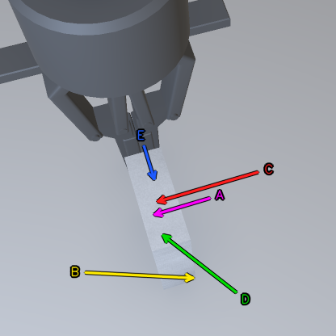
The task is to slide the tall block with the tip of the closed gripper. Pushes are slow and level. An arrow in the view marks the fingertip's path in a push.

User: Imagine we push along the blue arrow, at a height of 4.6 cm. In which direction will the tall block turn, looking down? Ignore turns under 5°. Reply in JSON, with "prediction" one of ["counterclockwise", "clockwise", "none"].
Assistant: {"prediction": "none"}
